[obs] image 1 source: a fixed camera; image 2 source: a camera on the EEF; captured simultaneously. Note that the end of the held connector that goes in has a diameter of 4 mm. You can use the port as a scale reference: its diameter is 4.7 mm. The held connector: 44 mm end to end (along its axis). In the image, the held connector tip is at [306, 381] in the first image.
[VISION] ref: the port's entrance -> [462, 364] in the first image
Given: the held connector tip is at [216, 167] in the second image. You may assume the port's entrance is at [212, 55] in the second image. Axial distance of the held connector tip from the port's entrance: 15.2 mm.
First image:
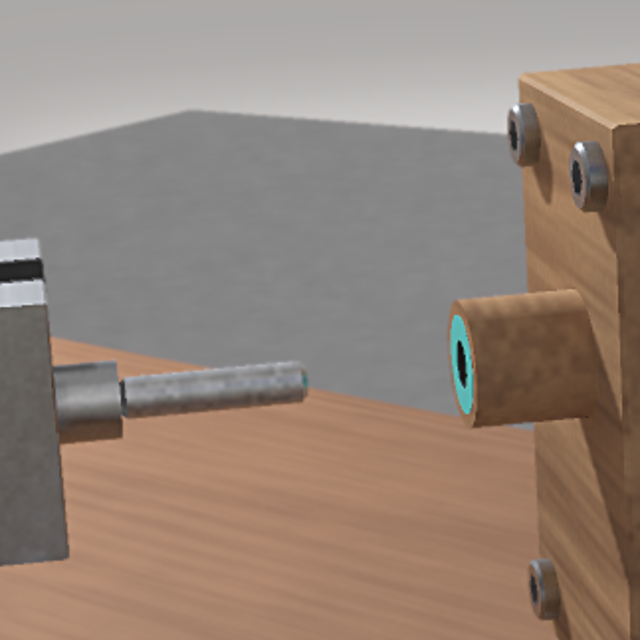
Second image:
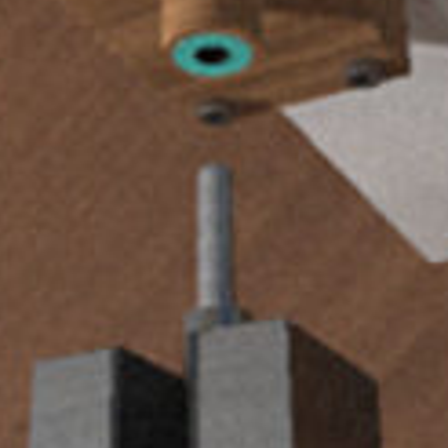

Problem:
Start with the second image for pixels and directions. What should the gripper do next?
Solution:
It's lined up and straight, so guide it straight in.
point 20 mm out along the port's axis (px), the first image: [256, 383]
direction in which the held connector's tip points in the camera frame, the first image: [0.99, -0.09, 0.05]
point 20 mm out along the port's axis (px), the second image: [214, 205]
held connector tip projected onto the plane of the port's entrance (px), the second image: [214, 55]
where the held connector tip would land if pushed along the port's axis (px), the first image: [462, 366]
